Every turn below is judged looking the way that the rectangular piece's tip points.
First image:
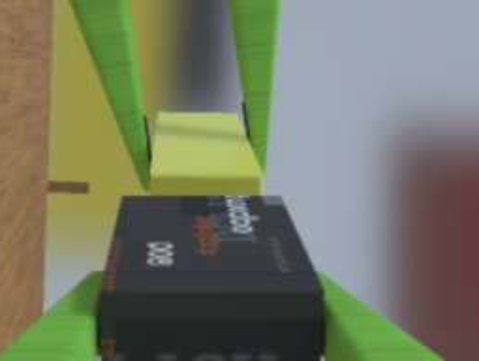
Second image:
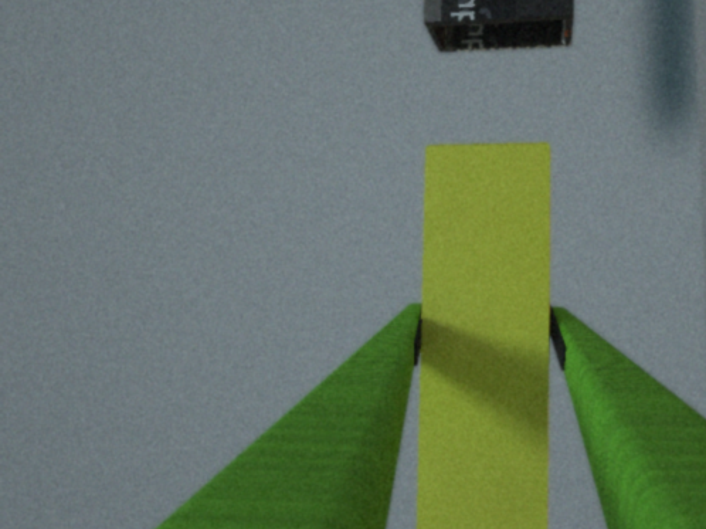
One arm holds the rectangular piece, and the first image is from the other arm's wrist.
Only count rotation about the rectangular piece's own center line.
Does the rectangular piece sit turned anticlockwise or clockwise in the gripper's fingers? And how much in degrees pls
Anticlockwise, 9.4°
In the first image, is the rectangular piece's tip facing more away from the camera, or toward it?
Toward
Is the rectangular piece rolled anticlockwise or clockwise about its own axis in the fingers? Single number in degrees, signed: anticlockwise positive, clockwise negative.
9.4
